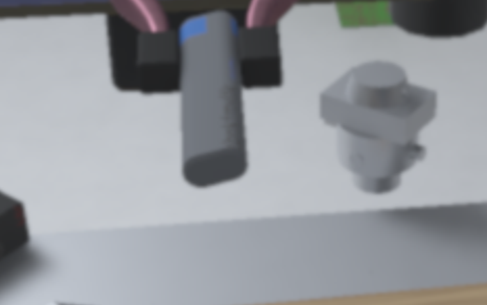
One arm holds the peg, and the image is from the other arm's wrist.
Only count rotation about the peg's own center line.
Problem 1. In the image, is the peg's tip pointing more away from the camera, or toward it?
Toward

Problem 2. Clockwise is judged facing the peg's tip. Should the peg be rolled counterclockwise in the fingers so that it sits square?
No
